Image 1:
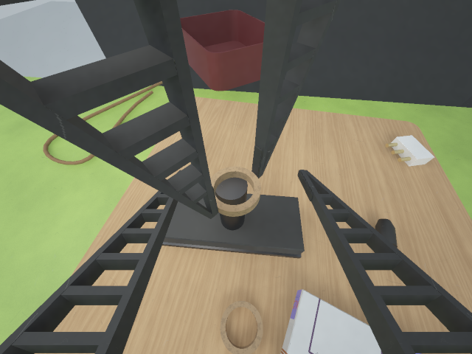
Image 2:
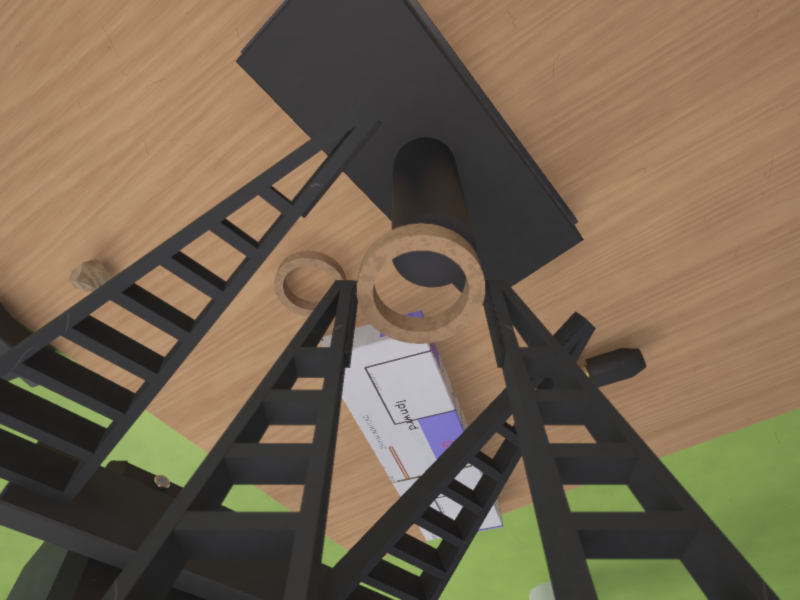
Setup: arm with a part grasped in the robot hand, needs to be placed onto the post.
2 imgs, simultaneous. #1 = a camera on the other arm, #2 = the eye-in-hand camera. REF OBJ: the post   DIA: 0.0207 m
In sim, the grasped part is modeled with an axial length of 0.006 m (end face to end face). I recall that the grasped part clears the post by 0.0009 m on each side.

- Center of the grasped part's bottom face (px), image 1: (234, 192)
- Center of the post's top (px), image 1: (230, 184)
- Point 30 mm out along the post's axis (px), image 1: (229, 151)
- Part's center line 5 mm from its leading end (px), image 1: (234, 188)
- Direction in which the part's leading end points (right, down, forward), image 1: [0.03, 0.60, 0.80]
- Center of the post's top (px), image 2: (433, 251)
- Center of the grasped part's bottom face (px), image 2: (419, 279)
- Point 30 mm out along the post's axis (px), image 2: (442, 330)
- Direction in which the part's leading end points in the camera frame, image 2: [0.00, -0.55, 0.84]
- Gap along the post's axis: 2.2 mm
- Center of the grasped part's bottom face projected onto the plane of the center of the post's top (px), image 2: (419, 274)
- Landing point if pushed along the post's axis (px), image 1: (234, 194)
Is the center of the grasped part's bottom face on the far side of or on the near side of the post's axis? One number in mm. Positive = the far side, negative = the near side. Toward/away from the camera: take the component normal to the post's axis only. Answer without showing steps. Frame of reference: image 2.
6.2
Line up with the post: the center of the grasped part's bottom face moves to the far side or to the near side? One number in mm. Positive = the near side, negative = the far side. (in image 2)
6.2
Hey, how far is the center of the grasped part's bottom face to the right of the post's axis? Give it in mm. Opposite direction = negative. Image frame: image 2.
-3.9
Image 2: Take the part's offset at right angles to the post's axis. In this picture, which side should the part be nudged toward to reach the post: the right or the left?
It should be nudged toward the right.
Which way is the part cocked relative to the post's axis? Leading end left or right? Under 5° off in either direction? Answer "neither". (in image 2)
neither
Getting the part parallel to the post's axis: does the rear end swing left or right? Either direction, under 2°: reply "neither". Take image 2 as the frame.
neither
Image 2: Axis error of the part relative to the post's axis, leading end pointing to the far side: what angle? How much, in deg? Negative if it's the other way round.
2
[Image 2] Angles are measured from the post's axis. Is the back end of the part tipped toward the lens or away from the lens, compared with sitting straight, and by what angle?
Toward the lens, 2°
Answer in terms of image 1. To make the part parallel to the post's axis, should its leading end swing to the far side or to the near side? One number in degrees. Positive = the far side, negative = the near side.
2
